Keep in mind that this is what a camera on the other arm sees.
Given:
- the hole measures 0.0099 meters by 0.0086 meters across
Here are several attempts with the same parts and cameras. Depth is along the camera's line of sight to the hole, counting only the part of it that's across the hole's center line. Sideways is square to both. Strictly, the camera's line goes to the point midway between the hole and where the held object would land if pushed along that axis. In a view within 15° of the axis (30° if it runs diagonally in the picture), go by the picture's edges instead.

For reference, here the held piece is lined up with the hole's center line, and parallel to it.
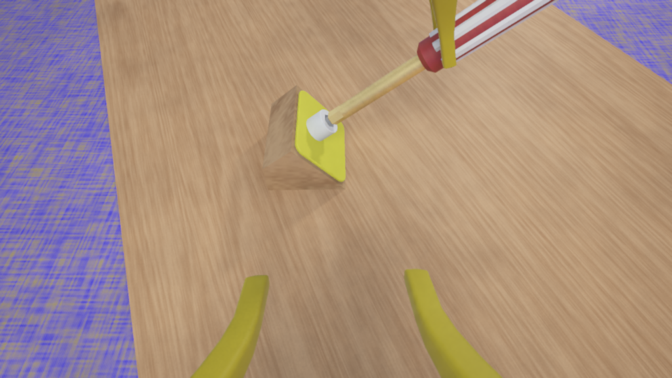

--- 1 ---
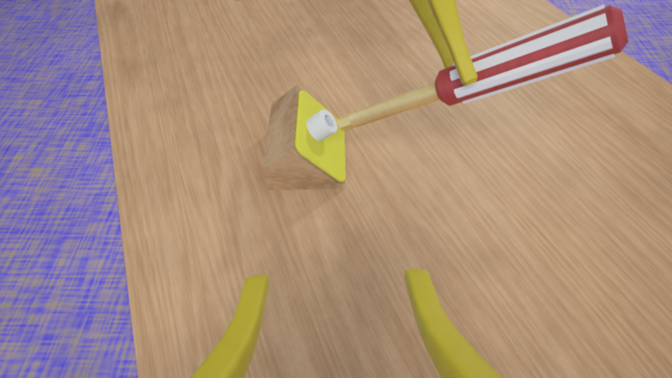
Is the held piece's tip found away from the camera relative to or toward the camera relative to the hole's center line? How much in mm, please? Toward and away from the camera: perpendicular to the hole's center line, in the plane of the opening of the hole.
Toward, 4 mm
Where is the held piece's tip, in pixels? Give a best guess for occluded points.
(341, 124)
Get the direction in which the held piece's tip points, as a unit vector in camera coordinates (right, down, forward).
[-0.75, 0.16, 0.64]
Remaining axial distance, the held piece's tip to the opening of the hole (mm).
8 mm

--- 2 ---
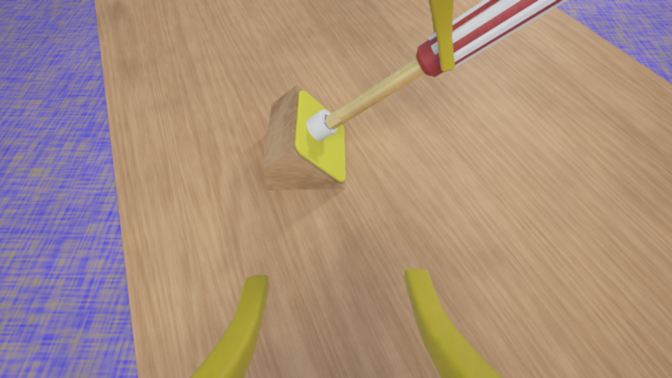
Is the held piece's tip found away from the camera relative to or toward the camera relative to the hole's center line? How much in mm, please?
Toward, 5 mm
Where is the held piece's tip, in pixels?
(329, 123)
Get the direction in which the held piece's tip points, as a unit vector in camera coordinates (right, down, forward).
[-0.76, 0.38, 0.53]
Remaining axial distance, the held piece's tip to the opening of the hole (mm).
2 mm

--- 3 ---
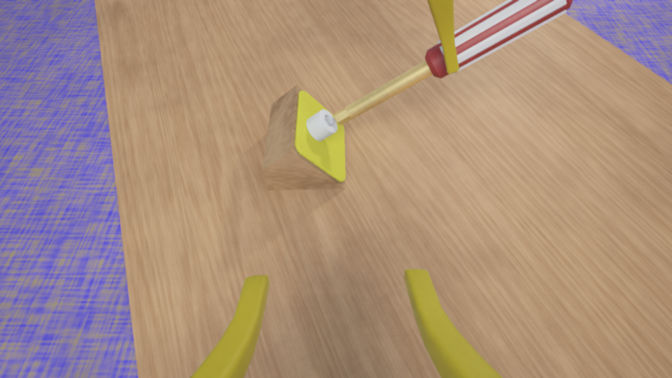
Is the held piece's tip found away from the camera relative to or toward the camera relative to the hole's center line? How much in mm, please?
Away, 9 mm
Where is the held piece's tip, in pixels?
(337, 119)
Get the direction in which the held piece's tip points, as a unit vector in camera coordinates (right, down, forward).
[-0.82, 0.39, 0.42]
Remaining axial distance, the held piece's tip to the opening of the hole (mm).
1 mm

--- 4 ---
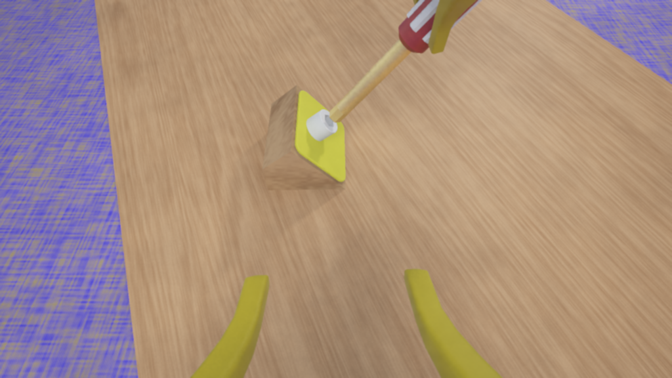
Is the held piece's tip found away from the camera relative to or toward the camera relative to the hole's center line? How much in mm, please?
0 mm
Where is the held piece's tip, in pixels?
(334, 117)
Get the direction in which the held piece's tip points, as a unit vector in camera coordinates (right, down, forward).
[-0.58, 0.45, 0.68]
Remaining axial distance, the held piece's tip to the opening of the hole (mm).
4 mm
